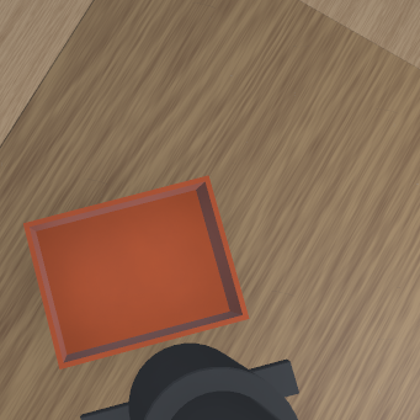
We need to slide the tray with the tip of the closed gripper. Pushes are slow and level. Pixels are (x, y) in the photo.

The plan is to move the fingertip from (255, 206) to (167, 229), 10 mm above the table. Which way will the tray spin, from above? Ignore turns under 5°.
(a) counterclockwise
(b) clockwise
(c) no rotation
a
